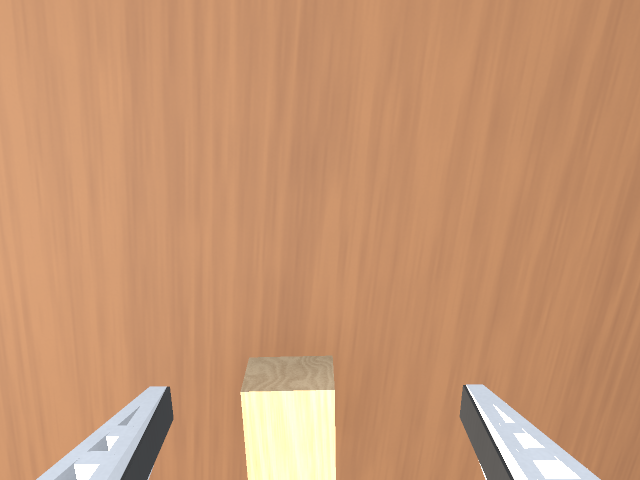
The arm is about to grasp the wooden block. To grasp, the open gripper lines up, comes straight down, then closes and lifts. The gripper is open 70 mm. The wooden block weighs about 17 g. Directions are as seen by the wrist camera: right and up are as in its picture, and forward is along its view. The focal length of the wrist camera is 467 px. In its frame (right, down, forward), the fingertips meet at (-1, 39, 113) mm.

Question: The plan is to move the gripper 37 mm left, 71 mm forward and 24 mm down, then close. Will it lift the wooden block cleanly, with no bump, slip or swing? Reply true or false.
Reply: false

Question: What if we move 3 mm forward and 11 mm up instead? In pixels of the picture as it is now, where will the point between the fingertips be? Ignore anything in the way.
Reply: (317, 354)

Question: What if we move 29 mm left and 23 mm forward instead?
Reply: (216, 374)

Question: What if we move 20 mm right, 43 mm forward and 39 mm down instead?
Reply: (377, 473)

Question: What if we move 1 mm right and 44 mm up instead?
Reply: (320, 220)

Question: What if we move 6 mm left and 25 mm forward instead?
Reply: (295, 372)

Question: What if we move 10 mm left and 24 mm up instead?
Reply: (274, 301)

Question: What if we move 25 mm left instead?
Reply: (214, 401)

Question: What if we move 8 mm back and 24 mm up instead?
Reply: (316, 305)
